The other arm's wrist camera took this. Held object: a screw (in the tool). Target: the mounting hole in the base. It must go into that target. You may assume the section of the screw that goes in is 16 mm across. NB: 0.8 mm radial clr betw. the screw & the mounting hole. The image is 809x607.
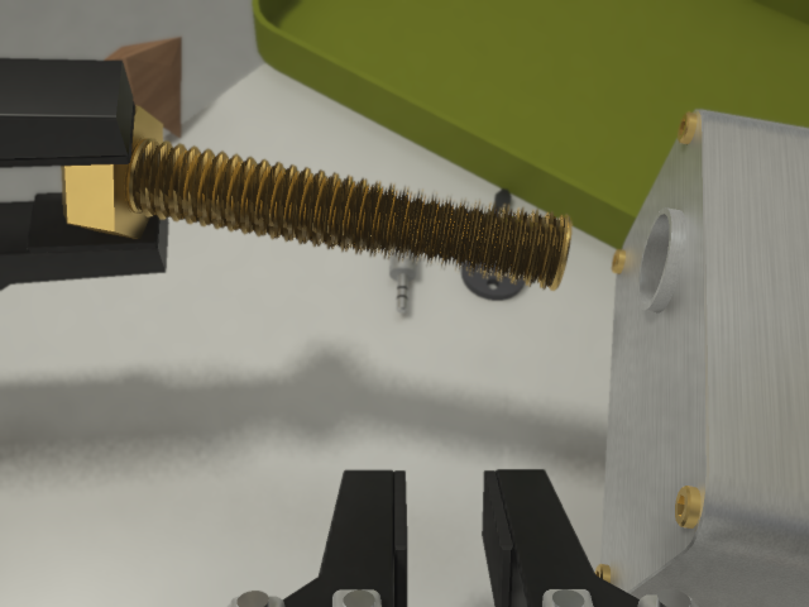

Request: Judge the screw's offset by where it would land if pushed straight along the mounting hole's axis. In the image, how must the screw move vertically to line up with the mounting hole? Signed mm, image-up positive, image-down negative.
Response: +2 mm
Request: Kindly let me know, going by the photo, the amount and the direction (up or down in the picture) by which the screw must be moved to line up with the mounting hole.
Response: Up, 2 mm
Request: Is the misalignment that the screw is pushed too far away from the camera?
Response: Yes
